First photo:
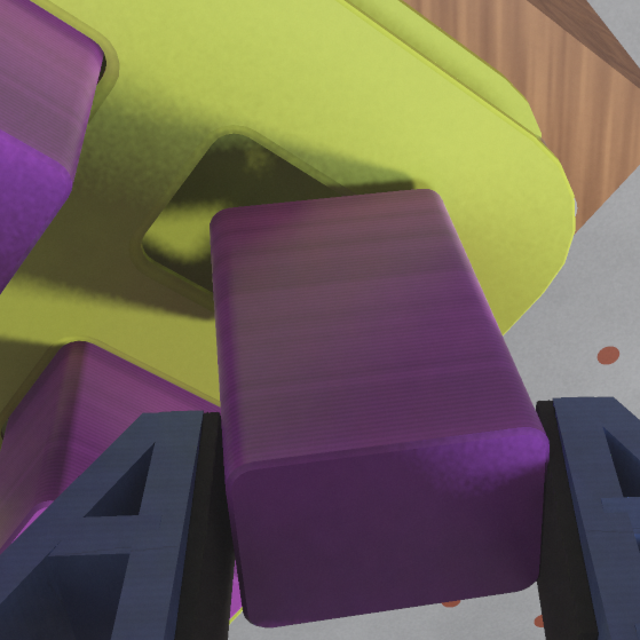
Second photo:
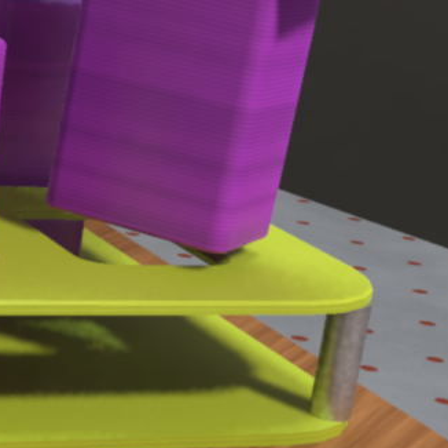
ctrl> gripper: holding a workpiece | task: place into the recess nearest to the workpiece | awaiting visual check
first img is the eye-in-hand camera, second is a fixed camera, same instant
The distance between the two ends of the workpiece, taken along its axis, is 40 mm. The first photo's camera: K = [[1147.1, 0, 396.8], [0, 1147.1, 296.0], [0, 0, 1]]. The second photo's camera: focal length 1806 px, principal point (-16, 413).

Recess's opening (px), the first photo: (278, 252)
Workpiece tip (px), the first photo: (331, 268)
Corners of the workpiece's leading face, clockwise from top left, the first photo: (206, 208), (442, 184), (443, 322), (224, 348)
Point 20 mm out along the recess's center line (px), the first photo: (287, 365)
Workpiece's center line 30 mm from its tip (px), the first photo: (374, 451)
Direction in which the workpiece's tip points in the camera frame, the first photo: [-0.17, -0.52, 0.84]
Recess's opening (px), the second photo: (116, 233)
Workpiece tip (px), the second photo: (156, 220)
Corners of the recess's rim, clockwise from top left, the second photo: (12, 206), (138, 209), (228, 262), (92, 261)
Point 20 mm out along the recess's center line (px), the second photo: (139, 70)
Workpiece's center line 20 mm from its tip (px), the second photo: (189, 54)
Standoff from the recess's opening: 2.9 mm
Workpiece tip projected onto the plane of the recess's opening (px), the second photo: (153, 244)
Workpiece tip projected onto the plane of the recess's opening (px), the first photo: (328, 254)
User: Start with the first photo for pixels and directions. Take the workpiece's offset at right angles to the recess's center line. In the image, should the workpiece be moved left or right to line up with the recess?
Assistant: Left
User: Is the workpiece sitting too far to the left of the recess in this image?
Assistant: No
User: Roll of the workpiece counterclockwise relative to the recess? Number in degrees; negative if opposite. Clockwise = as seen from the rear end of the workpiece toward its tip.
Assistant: 39.5
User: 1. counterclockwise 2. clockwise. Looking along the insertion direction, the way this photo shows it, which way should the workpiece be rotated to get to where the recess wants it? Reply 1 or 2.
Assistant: 2
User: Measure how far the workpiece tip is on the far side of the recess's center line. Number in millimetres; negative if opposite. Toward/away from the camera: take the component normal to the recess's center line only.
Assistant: 0.9
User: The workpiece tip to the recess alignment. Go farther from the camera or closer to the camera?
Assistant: Closer
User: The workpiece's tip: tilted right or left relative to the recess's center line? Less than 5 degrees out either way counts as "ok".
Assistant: ok
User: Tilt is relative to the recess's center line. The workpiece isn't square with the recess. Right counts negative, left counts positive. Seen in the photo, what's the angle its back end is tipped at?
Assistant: -2.6°
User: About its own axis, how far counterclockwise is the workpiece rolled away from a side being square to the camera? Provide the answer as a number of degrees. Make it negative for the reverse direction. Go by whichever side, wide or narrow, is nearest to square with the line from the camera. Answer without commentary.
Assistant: -8.2
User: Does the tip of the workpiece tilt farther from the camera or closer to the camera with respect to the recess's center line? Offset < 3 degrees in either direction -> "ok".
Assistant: ok
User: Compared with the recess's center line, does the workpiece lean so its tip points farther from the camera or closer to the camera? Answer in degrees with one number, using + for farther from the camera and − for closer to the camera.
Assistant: 1.4
